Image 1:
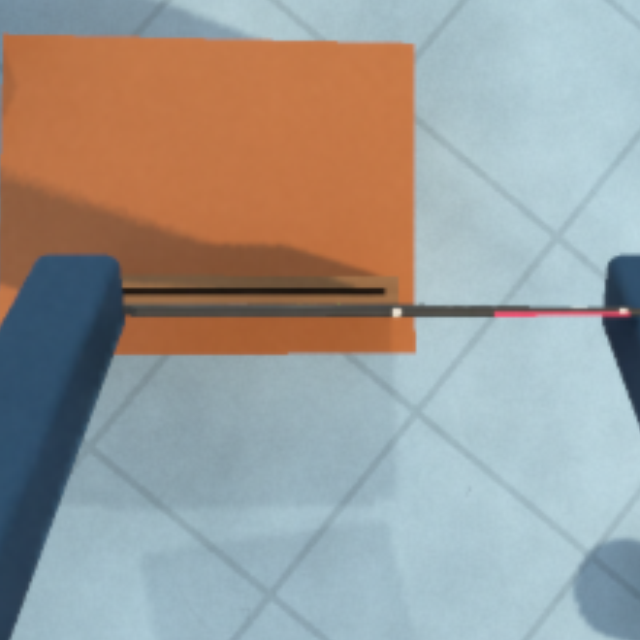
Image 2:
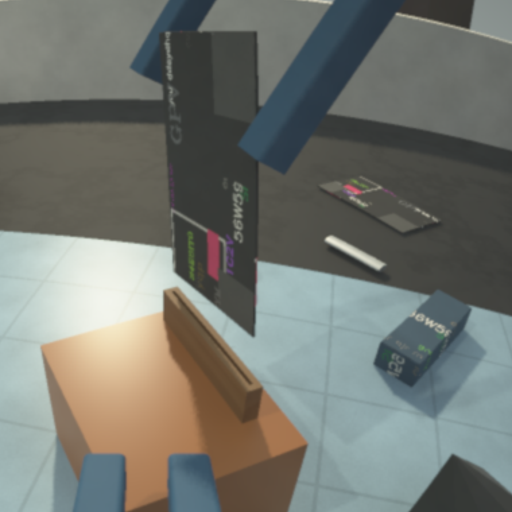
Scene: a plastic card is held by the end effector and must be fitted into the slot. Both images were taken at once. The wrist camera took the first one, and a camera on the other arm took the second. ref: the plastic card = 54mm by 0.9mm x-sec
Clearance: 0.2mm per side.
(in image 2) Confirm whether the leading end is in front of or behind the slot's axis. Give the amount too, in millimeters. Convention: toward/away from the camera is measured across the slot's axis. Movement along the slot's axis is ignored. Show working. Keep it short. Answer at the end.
Leading end at (209, 301), slot at (208, 333)
Gap along the axis ≈ 8.7 mm
Pushed straight in, it lands at (208, 322)
Its miss has a component of 10.9 px away from the viewer
Scale that way ≈ 1.8 px/mm
Offset = 10.9 / 1.8 = 6.1 mm
Answer: 6.1 mm behind

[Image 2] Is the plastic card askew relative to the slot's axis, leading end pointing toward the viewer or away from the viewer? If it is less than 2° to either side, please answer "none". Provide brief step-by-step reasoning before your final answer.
Leading end at (209, 301)
50 mm back along its center line: (206, 151)
If it were straight, that would be at (218, 157)
The difference has a component of 7.6 px away from the viewer
At about 1.16 px/mm, that's 7.6 / 1.16 = 6.6 mm
Its back end leans asin(6.6 / 50) = 8° that way, so its leading end points toward the viewer
Answer: Toward

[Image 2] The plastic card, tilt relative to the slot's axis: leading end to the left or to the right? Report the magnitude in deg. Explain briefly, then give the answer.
Leading end at (209, 301)
50 mm back along its center line: (206, 151)
If it were straight, that would be at (218, 157)
The difference has a component of 12.4 px to the left
At about 3.52 px/mm, that's 12.4 / 3.52 = 3.5 mm
Its back end leans asin(3.5 / 50) = 4° that way, so its leading end points to the right
Answer: 4° right
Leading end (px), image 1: (266, 307)
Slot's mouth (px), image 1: (236, 291)
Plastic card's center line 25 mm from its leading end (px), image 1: (293, 308)
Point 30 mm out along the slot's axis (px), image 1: (234, 289)
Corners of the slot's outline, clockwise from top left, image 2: (172, 292), (175, 292), (251, 381), (247, 383)
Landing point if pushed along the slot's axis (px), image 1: (266, 307)

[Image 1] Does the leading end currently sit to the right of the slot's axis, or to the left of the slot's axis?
Right
